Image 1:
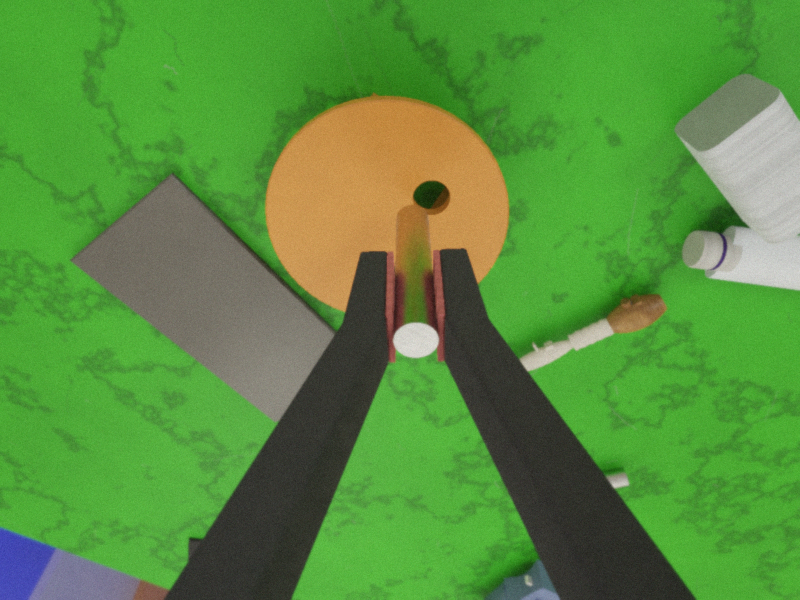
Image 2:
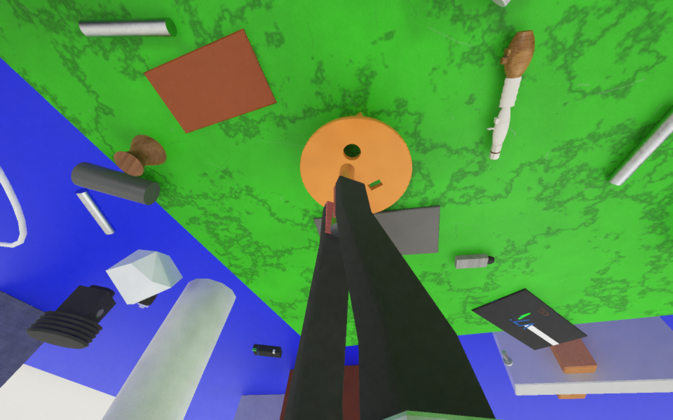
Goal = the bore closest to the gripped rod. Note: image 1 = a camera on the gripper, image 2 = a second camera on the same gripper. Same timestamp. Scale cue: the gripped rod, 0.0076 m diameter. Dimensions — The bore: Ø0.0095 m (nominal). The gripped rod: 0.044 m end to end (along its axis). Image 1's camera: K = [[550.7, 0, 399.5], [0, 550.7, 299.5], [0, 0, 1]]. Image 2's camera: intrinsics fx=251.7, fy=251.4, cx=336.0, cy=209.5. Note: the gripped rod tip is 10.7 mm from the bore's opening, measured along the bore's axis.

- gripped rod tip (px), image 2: (347, 170)
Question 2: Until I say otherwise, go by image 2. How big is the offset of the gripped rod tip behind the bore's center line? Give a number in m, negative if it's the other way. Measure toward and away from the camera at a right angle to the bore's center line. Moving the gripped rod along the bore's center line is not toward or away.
0.0048
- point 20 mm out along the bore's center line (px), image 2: (349, 171)
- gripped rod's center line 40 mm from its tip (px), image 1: (415, 325)
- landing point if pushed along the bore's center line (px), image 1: (411, 199)
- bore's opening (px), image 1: (431, 198)
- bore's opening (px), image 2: (351, 152)
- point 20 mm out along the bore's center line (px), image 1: (435, 237)
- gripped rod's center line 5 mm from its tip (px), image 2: (346, 175)
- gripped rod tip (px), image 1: (412, 219)
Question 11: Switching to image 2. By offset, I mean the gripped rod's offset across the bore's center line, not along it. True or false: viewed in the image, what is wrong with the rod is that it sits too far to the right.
False
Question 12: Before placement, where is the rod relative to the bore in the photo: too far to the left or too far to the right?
It's too far to the left.
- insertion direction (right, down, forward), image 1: [0.00, -0.58, 0.81]
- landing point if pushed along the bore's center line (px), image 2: (348, 160)
